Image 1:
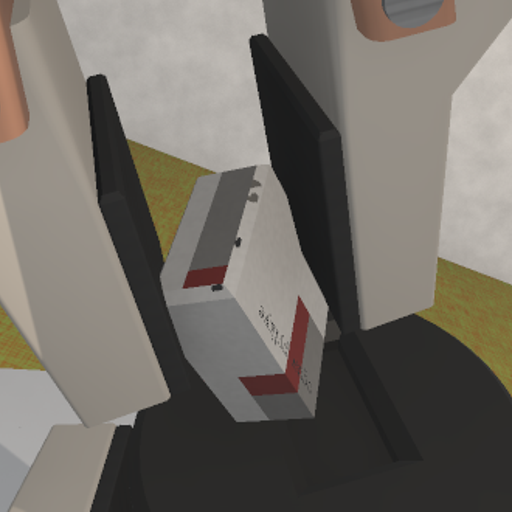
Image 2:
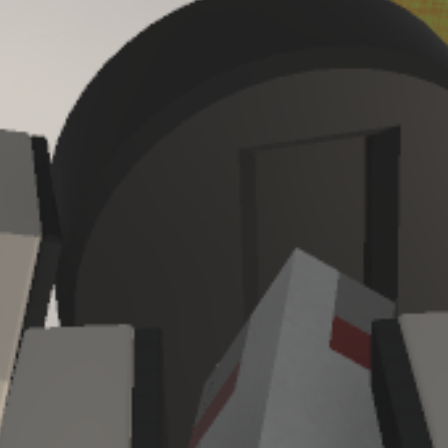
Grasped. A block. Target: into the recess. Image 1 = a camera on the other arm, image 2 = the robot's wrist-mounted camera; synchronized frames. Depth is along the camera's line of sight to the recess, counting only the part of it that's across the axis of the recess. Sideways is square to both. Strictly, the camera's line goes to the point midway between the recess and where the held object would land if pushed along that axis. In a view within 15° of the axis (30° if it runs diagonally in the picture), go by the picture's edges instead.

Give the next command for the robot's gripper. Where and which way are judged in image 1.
Swing the block's back end 22.1° to the right and 9.3° away from the viewer, pivoting on its leading end. Roll it 27.8° anticlockwise, as seen from its back end. Shift the block 4.7 mm to the right and 2.6 mm away from the viewer. Then push it straight in.
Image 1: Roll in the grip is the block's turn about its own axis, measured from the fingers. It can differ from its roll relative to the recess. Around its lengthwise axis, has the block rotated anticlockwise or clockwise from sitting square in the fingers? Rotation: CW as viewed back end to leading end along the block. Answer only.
clockwise
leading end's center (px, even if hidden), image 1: [290, 352]
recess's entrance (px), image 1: [326, 393]
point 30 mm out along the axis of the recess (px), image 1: [340, 201]
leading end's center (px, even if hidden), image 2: [297, 336]
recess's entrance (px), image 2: [321, 246]
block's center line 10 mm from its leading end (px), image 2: [281, 430]
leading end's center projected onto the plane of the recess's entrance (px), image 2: [267, 261]
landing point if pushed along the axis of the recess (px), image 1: [288, 407]
